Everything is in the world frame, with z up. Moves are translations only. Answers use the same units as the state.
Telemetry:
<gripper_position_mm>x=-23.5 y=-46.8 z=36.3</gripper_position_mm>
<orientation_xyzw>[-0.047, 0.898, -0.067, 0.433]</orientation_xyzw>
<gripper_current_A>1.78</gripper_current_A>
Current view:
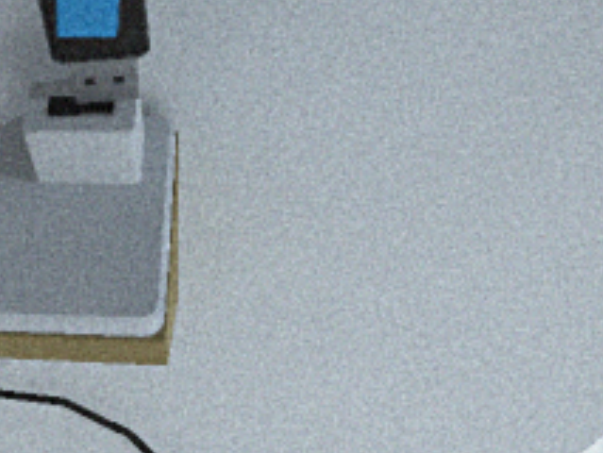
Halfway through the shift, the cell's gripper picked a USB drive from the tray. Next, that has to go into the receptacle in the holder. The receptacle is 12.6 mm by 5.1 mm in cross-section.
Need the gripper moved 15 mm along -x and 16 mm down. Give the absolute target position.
x=-38.5 y=-46.8 z=20.3
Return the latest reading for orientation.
[-0.047, 0.898, -0.067, 0.433]
